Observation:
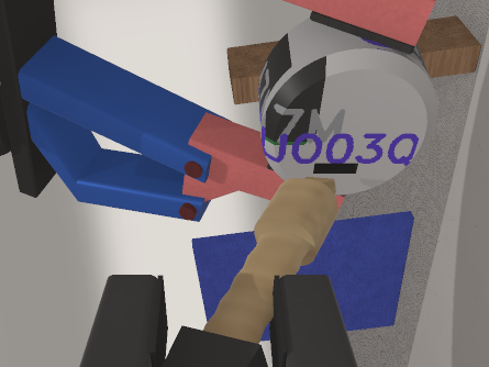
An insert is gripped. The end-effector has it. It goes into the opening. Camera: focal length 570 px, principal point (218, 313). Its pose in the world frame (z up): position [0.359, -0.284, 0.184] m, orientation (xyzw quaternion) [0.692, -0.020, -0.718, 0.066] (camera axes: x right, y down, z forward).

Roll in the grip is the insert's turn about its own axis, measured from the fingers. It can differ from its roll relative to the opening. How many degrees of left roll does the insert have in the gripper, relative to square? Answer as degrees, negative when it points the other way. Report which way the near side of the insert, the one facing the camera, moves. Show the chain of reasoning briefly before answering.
Across its tip, its midline runs from (307, 179) to (334, 181)
Square in the fingers, that would run from (307, 175) to (334, 184)
So it's rolled about 16° left
Final answer: 16
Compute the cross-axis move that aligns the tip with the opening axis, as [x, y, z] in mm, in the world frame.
[-0.6, -0.8, -3.5]
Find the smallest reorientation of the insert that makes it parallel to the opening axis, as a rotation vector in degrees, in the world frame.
[21, 17, -2]
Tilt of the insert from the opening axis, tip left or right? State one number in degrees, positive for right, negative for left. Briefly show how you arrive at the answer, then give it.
Tip at (320, 180)
30 mm back along its center line: (258, 288)
If it were straight, that would be at (339, 302)
The difference has a component of 77.3 px left
At about 5.96 px/mm, that's 77.3 / 5.96 = 13.0 mm
Its tail end leans asin(13.0 / 30) = 26° that way, so its tip points right
Final answer: 26
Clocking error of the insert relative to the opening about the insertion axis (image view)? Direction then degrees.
CCW 16 deg
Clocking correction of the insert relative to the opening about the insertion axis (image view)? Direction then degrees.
CW 16 deg
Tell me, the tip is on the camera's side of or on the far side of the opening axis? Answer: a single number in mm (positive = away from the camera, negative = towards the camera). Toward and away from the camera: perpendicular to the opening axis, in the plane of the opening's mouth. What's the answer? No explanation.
-1.6
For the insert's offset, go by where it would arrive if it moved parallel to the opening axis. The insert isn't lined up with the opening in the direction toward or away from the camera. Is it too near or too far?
Too near
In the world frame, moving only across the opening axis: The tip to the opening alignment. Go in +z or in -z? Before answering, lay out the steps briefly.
Move right ≈ 3.2 mm, along [0.18, 0.05, -0.98]
Move away from the camera ≈ 1.6 mm, along [-0.75, -0.63, -0.17]
z: 3.2 × -0.98 + 1.6 × -0.17 = -3.4 mm
Final answer: -z
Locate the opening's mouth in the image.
(335, 168)
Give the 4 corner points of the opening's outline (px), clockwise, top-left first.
(314, 162), (358, 162), (355, 173), (312, 173)
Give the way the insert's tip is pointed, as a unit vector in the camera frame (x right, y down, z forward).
[0.45, -0.73, 0.51]
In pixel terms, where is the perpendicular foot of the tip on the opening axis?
(338, 182)
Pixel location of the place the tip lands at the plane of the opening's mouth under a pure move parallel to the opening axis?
(318, 165)
